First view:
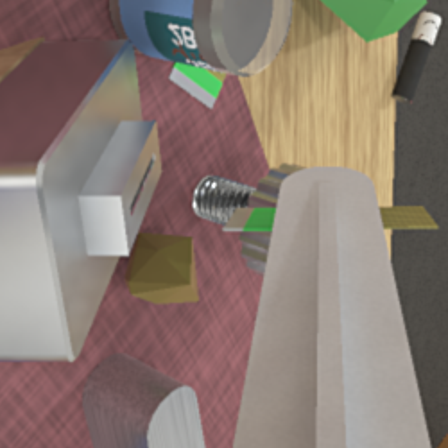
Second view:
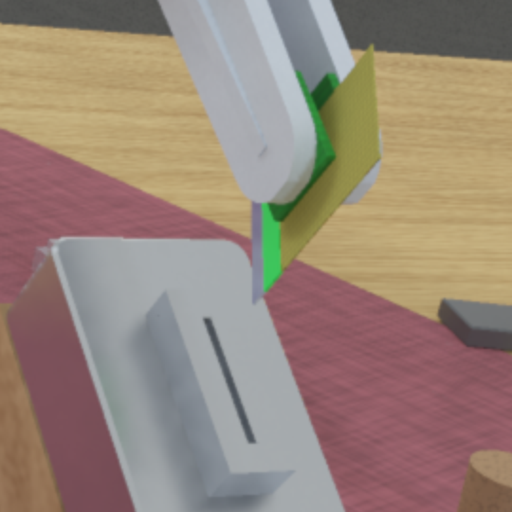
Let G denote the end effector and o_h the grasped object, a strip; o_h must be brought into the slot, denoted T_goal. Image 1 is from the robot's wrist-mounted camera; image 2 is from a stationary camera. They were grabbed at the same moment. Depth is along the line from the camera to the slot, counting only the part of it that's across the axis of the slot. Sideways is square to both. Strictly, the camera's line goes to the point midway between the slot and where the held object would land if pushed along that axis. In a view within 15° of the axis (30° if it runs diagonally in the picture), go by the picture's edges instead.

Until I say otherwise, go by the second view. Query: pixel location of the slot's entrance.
(229, 378)
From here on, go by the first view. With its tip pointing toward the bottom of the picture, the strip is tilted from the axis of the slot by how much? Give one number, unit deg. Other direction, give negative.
0
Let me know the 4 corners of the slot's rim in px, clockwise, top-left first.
(154, 153), (154, 160), (131, 215), (130, 207)
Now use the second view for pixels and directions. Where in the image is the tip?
(253, 248)
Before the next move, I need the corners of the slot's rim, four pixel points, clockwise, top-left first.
(203, 316), (211, 316), (257, 441), (249, 442)
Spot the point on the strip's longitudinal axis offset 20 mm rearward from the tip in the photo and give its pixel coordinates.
(309, 180)
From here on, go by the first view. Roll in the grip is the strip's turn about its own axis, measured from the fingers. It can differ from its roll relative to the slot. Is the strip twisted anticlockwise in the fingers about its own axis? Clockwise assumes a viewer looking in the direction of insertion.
No
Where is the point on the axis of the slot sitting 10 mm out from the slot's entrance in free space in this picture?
(187, 181)
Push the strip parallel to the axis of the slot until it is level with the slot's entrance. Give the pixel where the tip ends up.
(131, 219)
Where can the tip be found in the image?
(230, 218)
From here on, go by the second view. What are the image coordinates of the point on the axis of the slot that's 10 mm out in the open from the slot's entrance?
(256, 348)
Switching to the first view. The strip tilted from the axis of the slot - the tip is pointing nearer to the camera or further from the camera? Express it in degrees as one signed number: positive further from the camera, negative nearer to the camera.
0
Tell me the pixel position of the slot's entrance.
(143, 182)
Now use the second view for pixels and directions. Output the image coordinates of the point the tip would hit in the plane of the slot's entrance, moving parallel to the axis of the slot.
(198, 313)
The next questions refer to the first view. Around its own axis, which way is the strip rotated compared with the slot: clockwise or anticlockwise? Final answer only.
Clockwise
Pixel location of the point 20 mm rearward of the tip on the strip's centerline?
(325, 217)
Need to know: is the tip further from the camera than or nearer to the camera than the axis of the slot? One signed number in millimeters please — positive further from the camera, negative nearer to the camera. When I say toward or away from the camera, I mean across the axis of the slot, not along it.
-11.5
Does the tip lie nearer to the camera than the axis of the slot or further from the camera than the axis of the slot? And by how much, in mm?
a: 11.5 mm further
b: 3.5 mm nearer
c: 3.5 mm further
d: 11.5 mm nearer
d
